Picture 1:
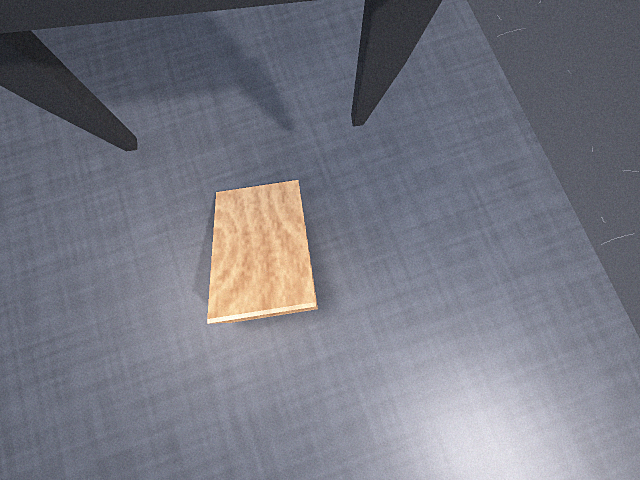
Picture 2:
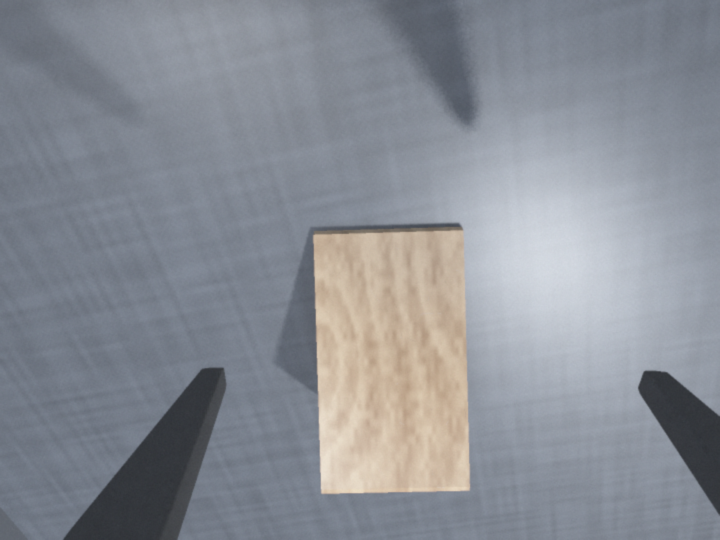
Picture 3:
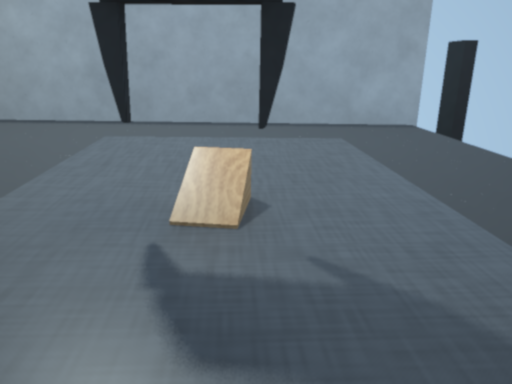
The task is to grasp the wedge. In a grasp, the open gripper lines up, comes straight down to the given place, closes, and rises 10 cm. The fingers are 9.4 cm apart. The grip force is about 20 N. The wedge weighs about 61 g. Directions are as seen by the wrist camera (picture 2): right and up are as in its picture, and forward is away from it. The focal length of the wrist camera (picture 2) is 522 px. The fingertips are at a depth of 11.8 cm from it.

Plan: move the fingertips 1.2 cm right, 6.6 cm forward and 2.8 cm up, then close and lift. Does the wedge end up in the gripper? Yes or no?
Yes

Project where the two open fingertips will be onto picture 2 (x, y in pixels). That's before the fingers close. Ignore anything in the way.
(306, 258) and (572, 260)
